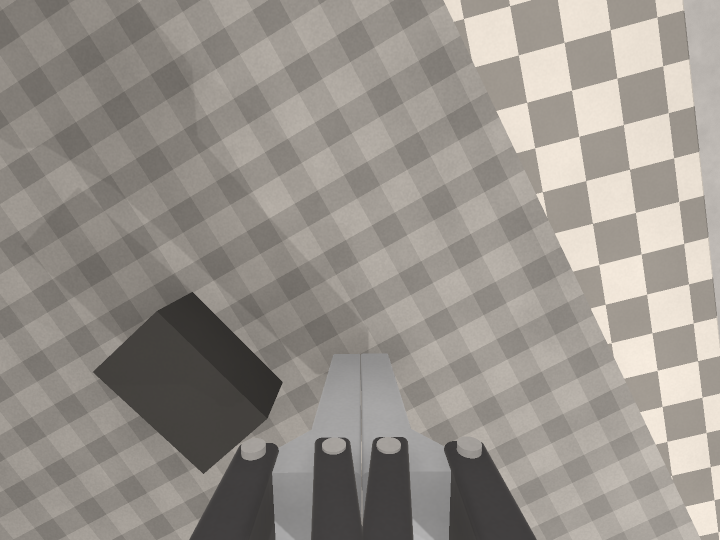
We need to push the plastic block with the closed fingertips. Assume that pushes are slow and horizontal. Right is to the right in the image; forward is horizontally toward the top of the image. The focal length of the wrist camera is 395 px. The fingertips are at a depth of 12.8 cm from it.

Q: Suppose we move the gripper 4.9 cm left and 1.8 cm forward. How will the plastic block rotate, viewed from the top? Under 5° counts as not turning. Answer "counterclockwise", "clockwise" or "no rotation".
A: counterclockwise
